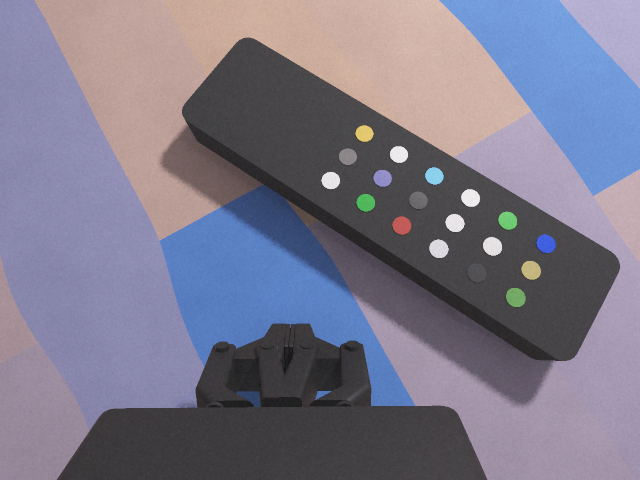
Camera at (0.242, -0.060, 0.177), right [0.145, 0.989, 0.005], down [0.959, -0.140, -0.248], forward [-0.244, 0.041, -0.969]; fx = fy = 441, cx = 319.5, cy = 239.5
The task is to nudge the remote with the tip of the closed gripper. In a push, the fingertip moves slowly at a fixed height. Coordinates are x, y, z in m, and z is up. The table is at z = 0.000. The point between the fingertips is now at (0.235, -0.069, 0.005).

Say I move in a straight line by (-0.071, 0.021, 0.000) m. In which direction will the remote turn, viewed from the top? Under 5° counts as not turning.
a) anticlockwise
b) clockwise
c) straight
b

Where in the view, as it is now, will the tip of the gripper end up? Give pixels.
(318, 160)

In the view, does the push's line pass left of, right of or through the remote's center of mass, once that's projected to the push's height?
Left of it

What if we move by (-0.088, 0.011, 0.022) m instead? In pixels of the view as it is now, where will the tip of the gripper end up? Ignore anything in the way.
(286, 100)
